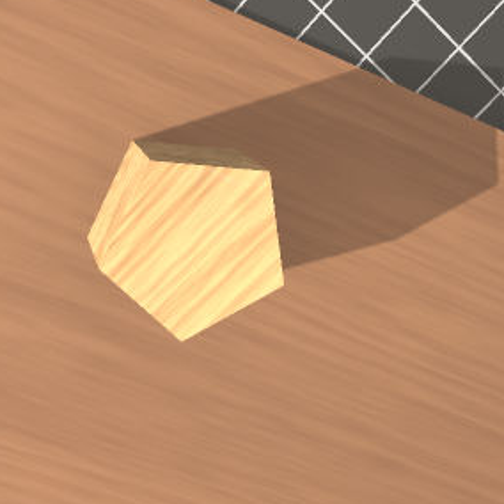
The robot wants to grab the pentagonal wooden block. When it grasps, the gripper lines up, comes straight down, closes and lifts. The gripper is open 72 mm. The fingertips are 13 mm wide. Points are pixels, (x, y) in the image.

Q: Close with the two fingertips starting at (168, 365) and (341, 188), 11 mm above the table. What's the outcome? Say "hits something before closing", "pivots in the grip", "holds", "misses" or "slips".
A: slips
